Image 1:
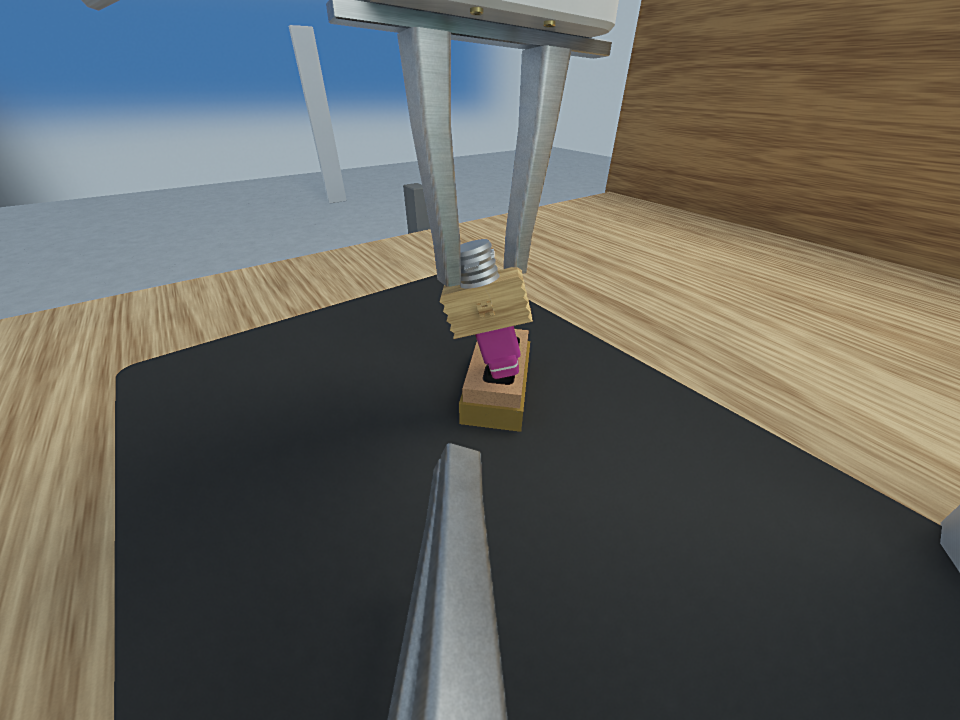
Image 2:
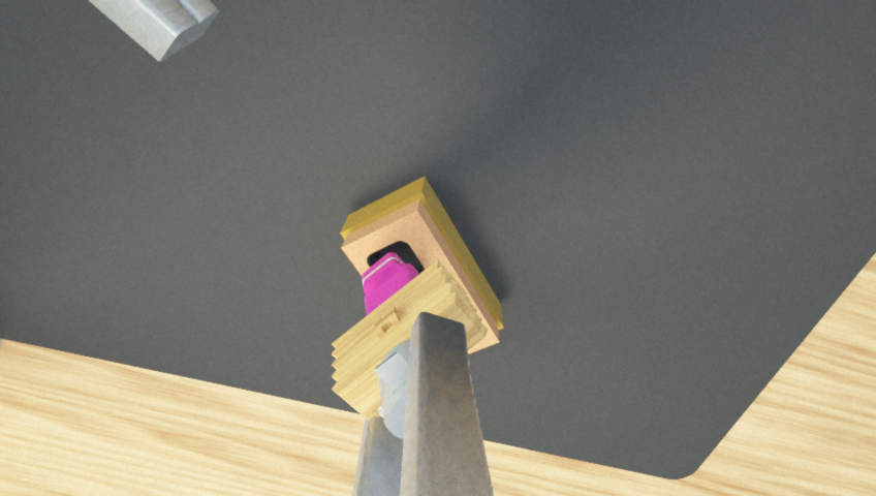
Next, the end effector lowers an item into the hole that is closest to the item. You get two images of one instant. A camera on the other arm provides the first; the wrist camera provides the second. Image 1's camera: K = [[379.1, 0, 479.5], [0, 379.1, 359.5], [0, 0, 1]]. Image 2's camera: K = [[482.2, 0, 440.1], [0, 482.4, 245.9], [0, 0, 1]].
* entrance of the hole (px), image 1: (499, 373)
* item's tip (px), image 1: (505, 369)
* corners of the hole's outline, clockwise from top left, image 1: (487, 363), (515, 366), (512, 384), (483, 381)
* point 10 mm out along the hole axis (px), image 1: (500, 361)
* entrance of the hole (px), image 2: (396, 266)
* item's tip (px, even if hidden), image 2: (389, 276)
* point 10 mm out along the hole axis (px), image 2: (393, 279)
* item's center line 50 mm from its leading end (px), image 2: (405, 339)
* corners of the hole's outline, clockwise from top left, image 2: (365, 258), (403, 239), (426, 274), (389, 291)
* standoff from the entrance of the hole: 3.5 mm
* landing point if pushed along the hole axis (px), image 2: (390, 272)
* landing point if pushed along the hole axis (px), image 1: (505, 373)
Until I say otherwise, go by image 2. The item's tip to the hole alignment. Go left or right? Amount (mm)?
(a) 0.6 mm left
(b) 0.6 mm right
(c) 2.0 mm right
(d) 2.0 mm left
c
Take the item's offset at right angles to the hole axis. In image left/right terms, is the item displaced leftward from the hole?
Yes
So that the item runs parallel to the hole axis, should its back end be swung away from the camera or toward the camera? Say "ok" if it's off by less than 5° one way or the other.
away
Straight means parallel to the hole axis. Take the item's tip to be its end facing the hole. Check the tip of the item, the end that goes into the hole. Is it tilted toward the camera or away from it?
Away from it
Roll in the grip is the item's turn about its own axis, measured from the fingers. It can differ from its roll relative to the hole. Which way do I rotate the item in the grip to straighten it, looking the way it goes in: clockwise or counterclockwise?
counterclockwise
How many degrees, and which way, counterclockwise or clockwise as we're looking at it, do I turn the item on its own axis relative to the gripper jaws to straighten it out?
32.8 degrees counterclockwise
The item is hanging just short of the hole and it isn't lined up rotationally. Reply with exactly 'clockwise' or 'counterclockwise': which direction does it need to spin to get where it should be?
clockwise
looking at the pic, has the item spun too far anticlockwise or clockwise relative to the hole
anticlockwise
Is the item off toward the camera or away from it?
away
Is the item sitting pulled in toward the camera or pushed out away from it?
Pushed out away from the camera, 3.6 mm.
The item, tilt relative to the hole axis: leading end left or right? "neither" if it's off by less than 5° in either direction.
left
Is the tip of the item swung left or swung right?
It's swung left.
